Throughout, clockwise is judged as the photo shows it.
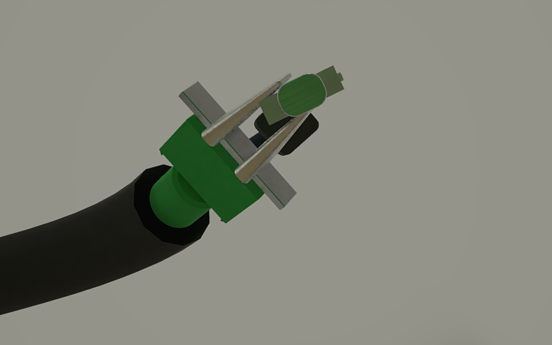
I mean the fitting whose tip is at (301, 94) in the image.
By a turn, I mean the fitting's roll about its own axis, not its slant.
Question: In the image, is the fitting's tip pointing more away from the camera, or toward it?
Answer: toward
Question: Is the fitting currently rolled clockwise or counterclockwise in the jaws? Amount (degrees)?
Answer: 15.6 deg clockwise
